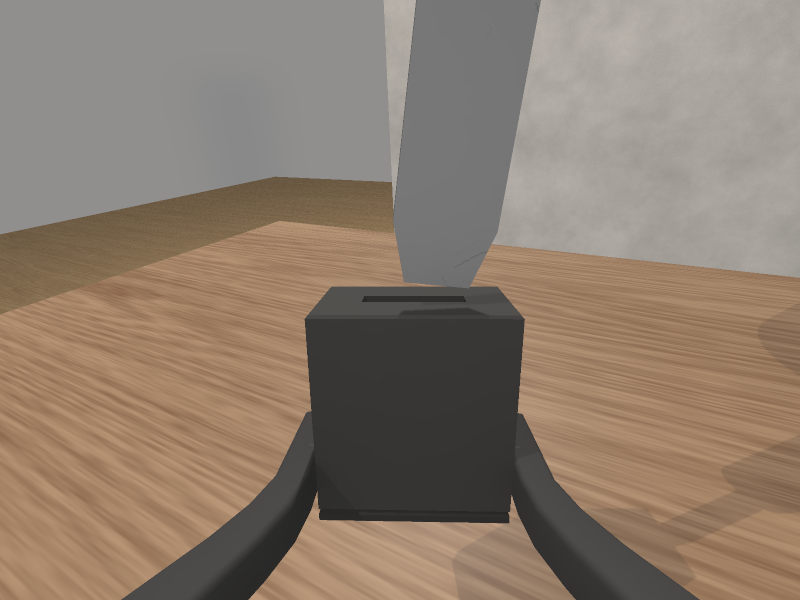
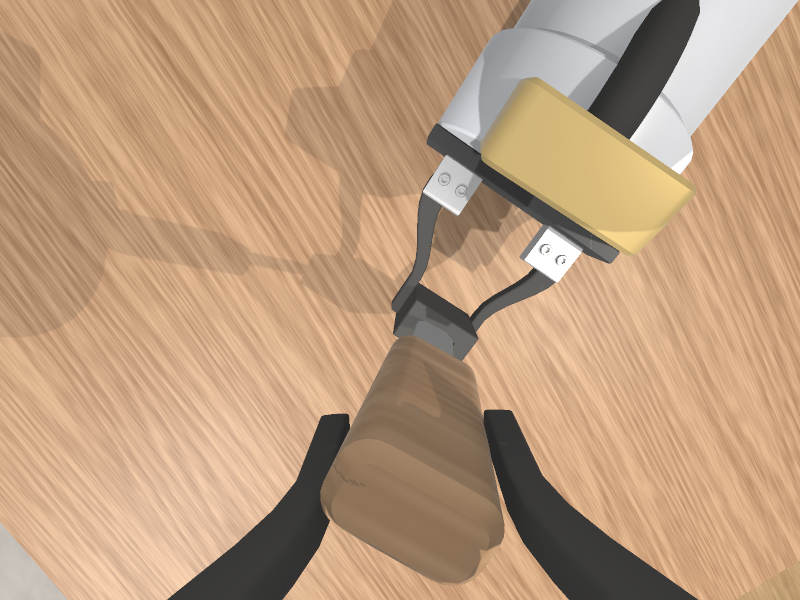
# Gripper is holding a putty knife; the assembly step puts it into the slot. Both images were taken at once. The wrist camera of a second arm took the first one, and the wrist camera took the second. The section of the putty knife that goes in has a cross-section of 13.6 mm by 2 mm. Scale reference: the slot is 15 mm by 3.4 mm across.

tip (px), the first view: (436, 284)
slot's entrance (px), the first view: (413, 298)
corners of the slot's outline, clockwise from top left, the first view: (364, 295), (463, 296), (466, 302), (361, 302)
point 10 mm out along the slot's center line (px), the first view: (413, 230)
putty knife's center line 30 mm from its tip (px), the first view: (473, 31)
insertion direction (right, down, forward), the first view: [0.01, 0.96, 0.26]
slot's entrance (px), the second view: (435, 336)
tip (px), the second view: (434, 327)
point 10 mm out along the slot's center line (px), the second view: (437, 346)
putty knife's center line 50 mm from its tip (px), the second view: (428, 373)
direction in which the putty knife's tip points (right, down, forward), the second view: [0.11, -0.16, 0.98]
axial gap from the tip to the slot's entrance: 3.1 mm
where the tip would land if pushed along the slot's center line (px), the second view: (434, 325)
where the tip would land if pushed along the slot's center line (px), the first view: (435, 305)

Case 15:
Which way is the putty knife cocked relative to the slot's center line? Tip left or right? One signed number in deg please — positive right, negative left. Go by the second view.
4

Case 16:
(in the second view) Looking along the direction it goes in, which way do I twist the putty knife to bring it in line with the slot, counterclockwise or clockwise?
Twist it 5° clockwise.

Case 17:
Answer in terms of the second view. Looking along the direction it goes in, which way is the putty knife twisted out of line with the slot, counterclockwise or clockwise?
It's twisted 5° counterclockwise out of line.

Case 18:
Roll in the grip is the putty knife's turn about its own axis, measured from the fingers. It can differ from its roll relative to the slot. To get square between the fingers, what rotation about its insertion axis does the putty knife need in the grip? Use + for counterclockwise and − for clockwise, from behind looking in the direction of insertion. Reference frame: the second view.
30°

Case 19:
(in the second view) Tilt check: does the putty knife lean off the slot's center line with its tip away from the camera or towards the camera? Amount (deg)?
away, 7 deg

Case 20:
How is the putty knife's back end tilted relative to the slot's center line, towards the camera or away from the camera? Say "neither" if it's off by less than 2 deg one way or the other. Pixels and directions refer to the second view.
towards

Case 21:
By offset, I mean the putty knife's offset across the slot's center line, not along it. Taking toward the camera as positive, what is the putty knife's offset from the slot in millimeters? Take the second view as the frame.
4.7 mm

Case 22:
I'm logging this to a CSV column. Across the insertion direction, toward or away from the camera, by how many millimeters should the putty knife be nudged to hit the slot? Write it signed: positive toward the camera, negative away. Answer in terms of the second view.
-4.7

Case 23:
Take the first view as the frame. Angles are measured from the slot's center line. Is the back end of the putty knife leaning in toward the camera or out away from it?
toward
